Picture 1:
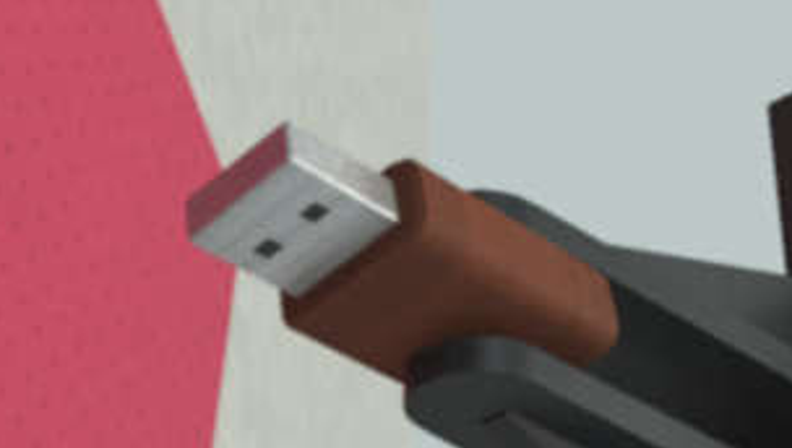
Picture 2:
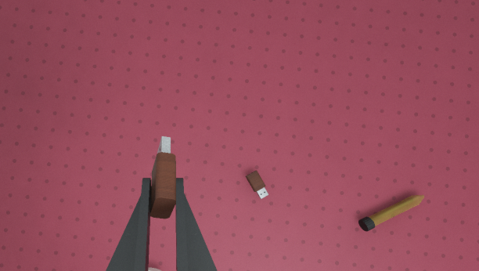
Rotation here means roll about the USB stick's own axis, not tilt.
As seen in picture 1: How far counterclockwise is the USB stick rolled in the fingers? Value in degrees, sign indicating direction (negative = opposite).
12
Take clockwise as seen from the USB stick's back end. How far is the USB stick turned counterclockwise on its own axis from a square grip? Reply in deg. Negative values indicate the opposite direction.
-12
